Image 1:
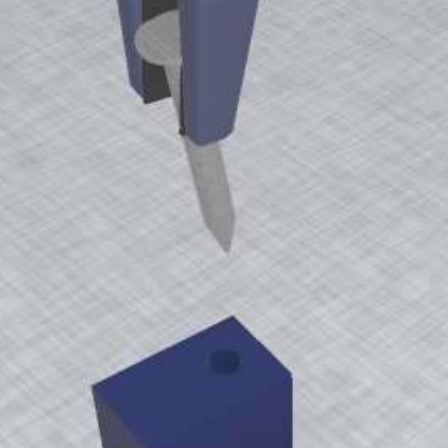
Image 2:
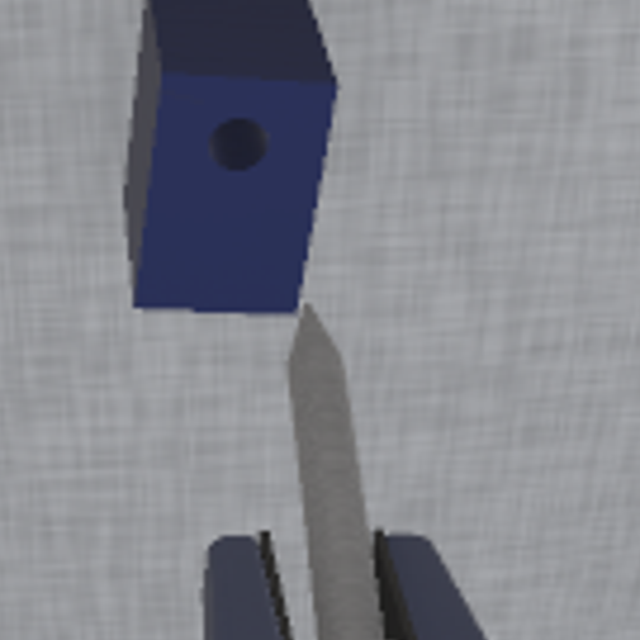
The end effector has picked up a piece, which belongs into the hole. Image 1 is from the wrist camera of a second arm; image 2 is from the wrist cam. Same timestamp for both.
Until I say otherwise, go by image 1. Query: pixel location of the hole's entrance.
(224, 361)
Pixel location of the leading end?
(227, 251)
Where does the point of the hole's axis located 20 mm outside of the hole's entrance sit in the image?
(219, 290)
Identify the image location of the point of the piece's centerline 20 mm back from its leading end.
(208, 169)
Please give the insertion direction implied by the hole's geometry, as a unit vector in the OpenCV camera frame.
[-0.07, 0.69, 0.72]
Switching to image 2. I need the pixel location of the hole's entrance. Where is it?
(238, 144)
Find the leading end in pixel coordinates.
(307, 306)
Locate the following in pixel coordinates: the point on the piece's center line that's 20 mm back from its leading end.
(326, 451)
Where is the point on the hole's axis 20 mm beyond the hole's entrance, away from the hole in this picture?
(258, 237)
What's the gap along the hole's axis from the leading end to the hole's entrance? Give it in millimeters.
33 mm
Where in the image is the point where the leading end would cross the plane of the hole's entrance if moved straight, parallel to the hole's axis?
(268, 147)
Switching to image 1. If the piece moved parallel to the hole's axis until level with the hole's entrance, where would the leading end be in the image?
(234, 372)
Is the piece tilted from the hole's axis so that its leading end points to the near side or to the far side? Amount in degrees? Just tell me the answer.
3° to the far side
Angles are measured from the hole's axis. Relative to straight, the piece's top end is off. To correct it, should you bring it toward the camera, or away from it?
away
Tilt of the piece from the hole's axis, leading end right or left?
Right
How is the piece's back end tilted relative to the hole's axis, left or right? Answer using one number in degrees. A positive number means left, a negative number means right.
7
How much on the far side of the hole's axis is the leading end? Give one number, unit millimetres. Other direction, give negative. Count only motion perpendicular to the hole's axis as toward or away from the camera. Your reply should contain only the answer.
-3
